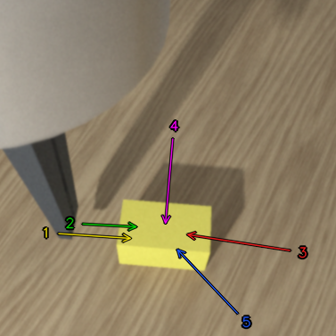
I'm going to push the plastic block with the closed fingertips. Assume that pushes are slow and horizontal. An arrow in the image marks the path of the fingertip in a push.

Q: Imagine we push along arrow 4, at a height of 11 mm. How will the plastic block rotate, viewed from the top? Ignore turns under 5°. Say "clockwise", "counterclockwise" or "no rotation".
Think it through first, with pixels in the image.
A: The push goes from (172, 138) to (165, 223).
In the image, it goes mostly down.
The center of mass is at (164, 235).
The push's line passes through the center of mass.
Pushing down, through the center of mass, slides it with almost no turn.
Answer: no rotation
